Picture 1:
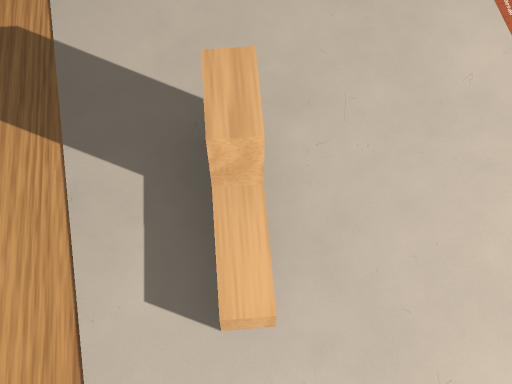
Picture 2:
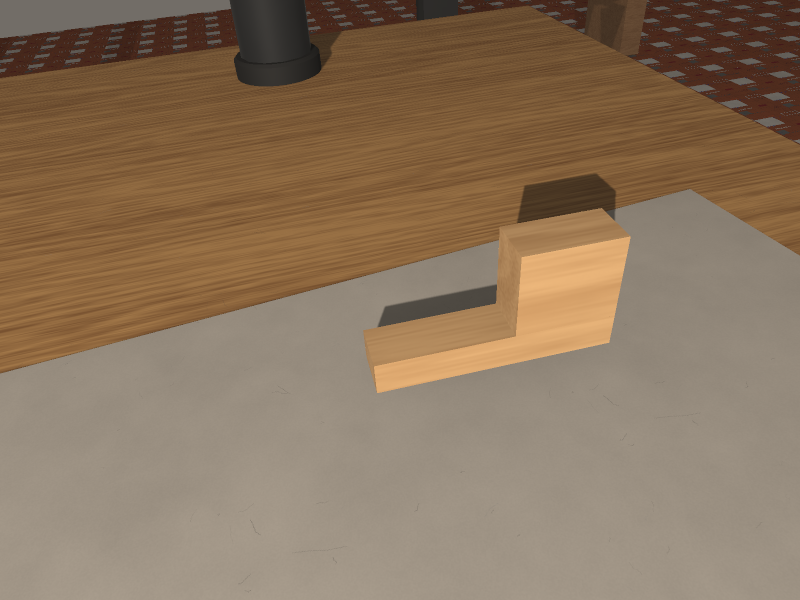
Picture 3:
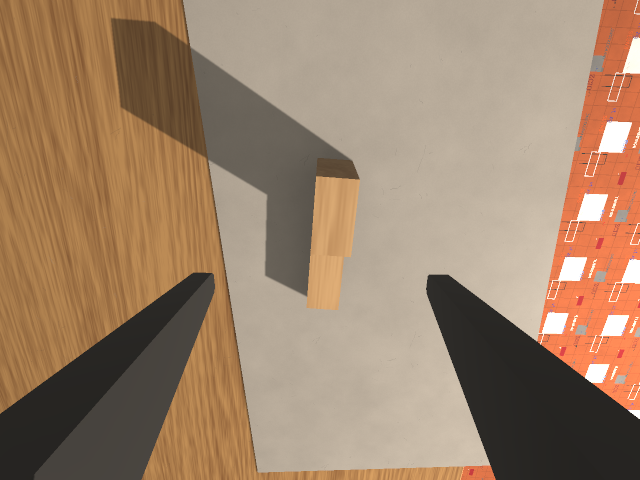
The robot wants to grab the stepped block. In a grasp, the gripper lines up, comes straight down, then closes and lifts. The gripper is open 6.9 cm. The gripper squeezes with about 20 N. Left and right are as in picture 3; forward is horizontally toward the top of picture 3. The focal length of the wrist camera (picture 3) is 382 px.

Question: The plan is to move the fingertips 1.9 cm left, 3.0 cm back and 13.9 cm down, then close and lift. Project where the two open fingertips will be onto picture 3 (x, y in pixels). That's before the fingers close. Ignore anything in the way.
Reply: (243, 223) and (343, 224)

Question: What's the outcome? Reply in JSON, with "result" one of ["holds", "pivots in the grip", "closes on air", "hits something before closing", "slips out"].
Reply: {"result": "hits something before closing"}

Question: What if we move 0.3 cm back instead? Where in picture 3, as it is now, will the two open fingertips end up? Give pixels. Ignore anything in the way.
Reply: (215, 288) and (426, 289)

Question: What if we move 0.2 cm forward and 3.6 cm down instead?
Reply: (236, 235) and (405, 236)

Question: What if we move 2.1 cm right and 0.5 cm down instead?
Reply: (280, 273) and (485, 275)

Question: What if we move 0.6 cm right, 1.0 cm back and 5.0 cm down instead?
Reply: (258, 248) and (409, 249)
